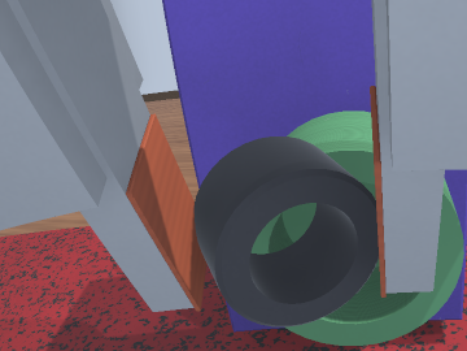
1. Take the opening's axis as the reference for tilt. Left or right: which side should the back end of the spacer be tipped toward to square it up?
Left
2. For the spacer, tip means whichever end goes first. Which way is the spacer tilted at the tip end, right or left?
Left
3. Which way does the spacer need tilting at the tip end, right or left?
Right
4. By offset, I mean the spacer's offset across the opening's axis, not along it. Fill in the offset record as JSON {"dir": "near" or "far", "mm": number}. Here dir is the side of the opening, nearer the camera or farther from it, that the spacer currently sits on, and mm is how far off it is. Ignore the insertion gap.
{"dir": "near", "mm": 11.3}
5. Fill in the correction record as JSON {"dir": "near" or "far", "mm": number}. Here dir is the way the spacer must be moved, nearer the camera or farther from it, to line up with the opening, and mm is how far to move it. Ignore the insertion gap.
{"dir": "far", "mm": 11.3}
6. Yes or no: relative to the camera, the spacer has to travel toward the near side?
No
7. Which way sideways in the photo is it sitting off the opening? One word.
left
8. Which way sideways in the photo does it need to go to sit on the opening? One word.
right
